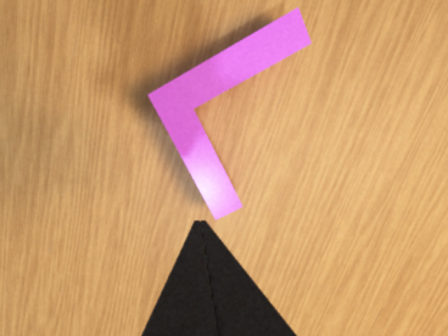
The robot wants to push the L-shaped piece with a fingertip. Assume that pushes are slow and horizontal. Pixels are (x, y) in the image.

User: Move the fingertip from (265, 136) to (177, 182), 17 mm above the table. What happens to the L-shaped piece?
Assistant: It slides, and turns clockwise by about 30° (seen from above).
